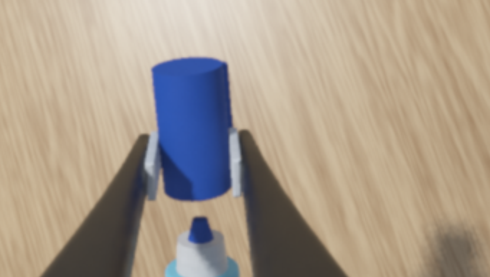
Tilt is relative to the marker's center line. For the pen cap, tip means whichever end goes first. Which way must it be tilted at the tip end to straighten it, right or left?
left
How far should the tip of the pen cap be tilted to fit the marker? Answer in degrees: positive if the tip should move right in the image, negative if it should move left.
-2°
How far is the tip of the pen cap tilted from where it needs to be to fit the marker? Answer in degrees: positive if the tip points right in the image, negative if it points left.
+2°
